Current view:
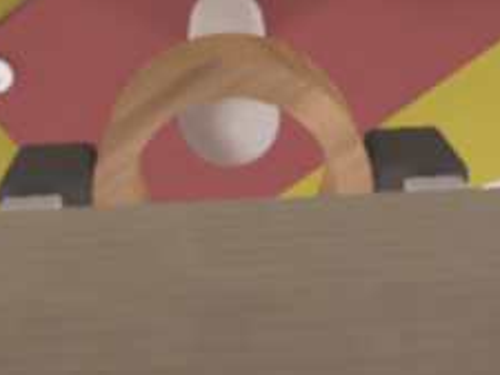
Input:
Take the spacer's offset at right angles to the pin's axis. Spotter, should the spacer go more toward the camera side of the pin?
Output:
Yes
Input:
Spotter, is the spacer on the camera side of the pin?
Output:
No
